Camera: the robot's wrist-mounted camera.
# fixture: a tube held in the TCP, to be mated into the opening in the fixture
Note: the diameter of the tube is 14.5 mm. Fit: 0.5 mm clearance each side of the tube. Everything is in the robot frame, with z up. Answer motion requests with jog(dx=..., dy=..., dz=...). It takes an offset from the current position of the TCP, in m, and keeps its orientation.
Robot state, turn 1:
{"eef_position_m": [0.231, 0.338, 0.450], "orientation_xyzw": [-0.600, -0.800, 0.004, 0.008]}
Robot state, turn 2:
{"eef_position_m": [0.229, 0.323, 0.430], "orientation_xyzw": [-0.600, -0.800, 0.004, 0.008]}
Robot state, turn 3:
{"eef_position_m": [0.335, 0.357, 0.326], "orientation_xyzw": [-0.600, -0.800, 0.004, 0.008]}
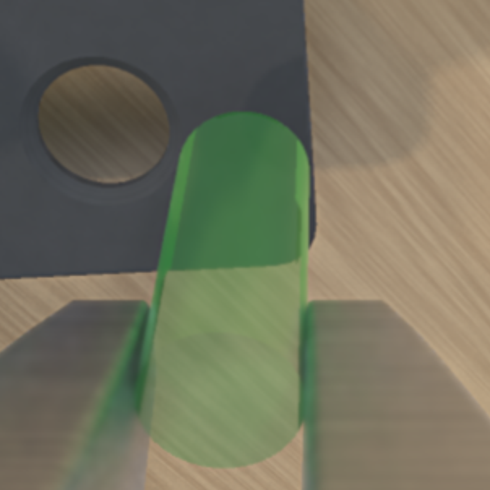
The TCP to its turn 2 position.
jog(dx=-0.106, dy=-0.034, dz=0.104)

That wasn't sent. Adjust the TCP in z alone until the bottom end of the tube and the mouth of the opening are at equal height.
jog(dx=0.000, dy=0.000, dz=-0.008)

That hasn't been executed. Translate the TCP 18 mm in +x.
jog(dx=0.018, dy=0.000, dz=0.000)
